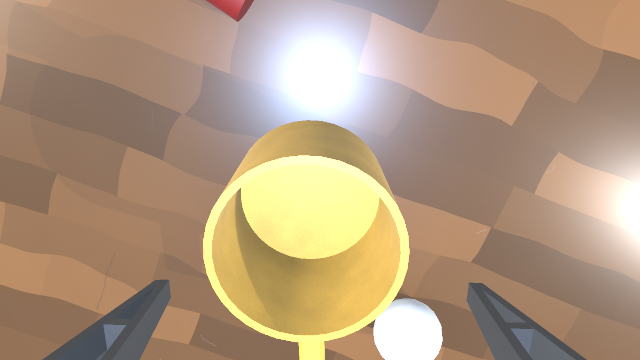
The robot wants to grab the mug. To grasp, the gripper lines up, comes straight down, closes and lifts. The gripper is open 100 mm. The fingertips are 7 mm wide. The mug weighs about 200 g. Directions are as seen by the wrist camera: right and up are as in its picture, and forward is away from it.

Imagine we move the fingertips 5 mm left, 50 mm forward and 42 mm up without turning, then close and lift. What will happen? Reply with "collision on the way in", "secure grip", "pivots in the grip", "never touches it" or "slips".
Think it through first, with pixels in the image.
Open fingertips: (195, 168) and (421, 170)
Their height above the table: 48 mm
Way in: clear.
The fingers overlap it by 27 mm from their tips.
They meet a corner or a slope.
That's too steep for friction to hold.
Answer: slips

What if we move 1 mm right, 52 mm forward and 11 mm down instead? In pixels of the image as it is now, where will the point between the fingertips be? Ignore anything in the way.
(321, 286)

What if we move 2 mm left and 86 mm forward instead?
(315, 251)
